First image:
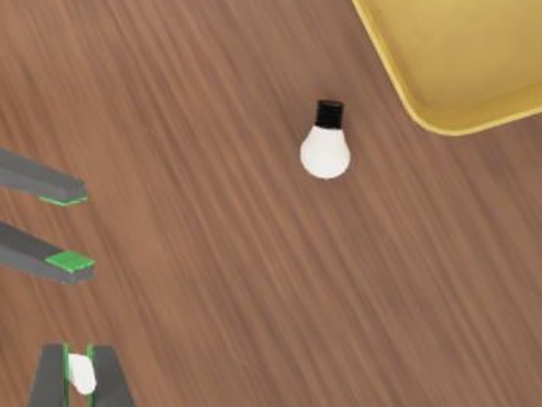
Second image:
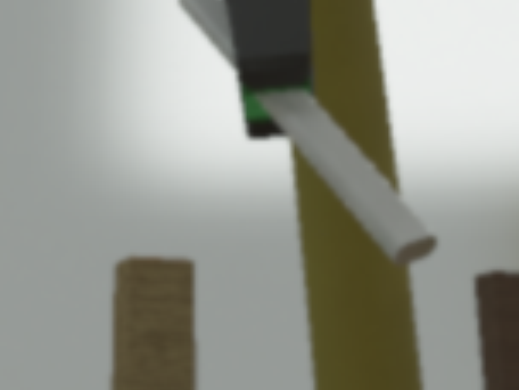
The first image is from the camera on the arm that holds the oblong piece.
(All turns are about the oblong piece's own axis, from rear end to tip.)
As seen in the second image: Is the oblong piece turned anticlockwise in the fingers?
no
